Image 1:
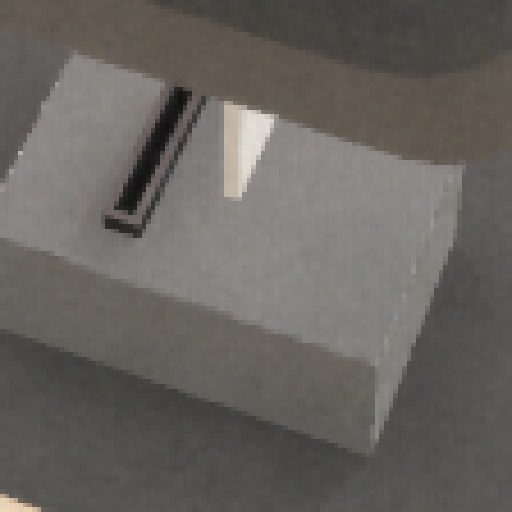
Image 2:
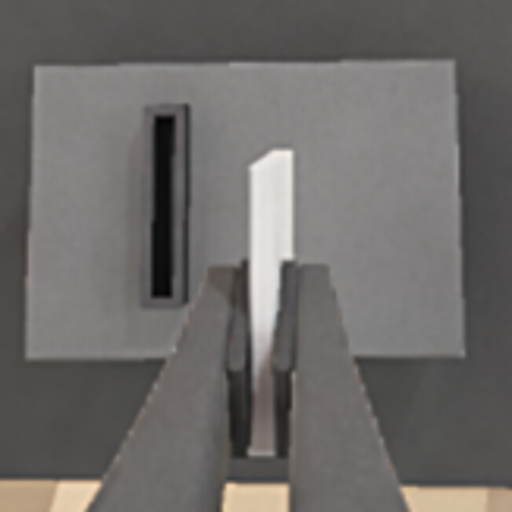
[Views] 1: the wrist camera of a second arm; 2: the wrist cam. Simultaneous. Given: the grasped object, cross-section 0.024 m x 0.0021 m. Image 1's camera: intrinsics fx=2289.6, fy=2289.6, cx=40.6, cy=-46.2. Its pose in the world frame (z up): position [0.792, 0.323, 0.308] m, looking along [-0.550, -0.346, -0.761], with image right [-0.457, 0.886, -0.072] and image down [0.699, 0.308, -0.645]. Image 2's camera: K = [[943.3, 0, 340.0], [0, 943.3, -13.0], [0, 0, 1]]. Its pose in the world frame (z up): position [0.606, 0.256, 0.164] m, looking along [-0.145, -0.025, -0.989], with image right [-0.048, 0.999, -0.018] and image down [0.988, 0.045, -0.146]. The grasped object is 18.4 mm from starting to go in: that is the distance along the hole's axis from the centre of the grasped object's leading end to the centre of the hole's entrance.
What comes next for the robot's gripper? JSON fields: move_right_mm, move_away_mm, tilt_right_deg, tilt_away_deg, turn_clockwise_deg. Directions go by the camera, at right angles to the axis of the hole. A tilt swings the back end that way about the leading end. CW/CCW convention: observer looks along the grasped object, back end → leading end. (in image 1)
{"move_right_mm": -15.3, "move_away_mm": 10.9, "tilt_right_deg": -1, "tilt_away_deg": 2, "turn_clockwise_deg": 0}
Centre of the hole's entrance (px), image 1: [155, 146]
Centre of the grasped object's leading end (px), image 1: [262, 130]
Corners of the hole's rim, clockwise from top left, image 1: [176, 80], [196, 85], [133, 215], [113, 208]
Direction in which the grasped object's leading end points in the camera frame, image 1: [0.06, 0.62, 0.78]
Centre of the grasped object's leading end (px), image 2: [284, 252]
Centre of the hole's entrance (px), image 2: [163, 205]
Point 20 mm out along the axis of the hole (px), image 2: [128, 218]
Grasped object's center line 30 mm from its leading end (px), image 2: [264, 304]
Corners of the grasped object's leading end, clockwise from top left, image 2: [274, 150], [292, 150], [293, 356], [275, 356]
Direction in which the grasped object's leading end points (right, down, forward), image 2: [0.00, 0.13, 0.99]
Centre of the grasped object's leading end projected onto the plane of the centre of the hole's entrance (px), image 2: [294, 234]
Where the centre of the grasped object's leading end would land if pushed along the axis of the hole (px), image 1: [262, 205]

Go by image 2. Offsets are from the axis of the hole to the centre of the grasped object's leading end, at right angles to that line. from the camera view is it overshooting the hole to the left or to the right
to the right

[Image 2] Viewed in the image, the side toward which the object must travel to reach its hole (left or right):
Left

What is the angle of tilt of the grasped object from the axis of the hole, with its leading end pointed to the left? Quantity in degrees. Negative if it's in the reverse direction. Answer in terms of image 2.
1.1
